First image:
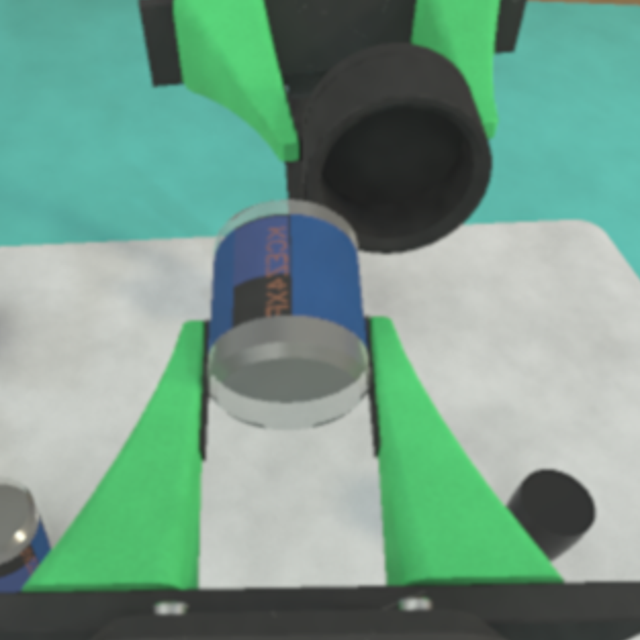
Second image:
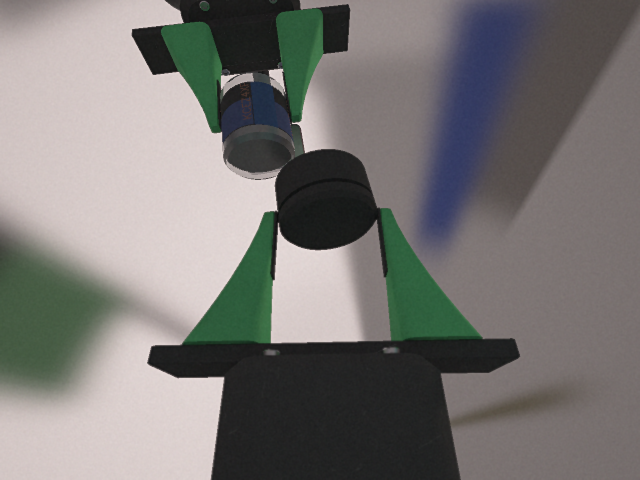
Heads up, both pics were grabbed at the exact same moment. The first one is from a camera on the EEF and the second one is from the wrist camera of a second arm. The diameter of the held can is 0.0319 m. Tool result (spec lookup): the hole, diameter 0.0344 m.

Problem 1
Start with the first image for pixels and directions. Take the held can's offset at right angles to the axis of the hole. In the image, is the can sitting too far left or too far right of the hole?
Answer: Left

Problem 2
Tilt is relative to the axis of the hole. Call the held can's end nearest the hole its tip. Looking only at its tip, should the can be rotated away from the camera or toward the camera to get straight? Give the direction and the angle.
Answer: Away from the camera, 7°

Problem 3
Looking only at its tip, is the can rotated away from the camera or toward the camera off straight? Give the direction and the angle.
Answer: Toward the camera, 7°

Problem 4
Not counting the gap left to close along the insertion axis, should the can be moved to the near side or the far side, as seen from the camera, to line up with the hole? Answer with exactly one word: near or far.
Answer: near
